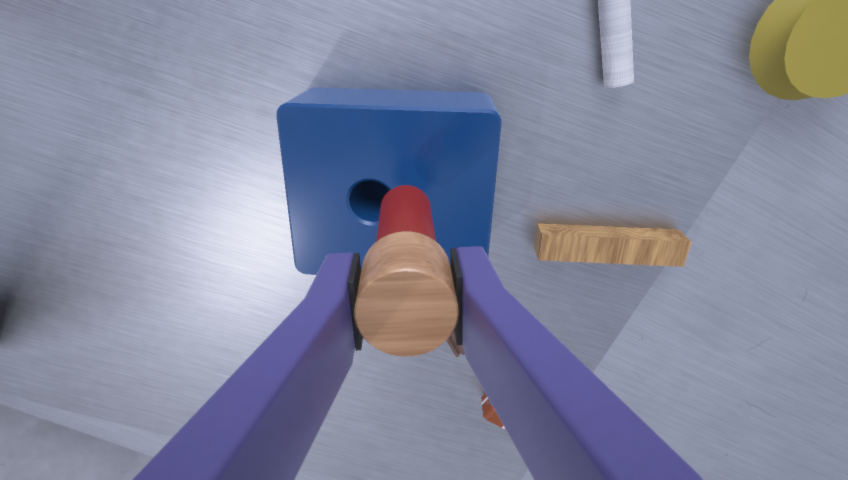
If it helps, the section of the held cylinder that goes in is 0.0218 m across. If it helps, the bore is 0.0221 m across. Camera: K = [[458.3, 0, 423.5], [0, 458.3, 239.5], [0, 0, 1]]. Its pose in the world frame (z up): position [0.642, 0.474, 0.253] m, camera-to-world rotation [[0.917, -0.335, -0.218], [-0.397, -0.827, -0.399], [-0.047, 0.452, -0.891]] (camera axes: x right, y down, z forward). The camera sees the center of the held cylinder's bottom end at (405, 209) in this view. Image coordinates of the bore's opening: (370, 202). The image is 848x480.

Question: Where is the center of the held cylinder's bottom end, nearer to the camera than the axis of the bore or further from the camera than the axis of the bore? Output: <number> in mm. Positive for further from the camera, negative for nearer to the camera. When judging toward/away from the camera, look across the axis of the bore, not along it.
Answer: -12
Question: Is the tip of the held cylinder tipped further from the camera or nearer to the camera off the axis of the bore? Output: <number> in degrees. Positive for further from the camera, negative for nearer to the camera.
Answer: 4
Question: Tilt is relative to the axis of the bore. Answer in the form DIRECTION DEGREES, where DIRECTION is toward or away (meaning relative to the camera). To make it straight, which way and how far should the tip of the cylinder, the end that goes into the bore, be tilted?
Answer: toward 4
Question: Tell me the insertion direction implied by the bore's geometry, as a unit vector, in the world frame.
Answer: [0.00, 0.00, -1.00]
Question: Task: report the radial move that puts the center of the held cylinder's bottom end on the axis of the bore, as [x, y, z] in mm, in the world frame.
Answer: [-20.1, 1.5, 0.0]
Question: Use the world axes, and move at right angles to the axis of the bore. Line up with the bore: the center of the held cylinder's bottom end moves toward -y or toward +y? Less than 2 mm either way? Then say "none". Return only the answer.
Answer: none
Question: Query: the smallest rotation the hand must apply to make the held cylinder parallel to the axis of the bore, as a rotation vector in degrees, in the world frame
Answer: [1, -6, 0]
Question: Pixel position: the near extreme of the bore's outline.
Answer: (376, 182)
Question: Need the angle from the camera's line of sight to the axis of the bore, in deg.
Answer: 24
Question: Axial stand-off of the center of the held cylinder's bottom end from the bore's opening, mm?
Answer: 23 mm
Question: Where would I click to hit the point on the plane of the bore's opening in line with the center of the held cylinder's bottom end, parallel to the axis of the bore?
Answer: (409, 190)
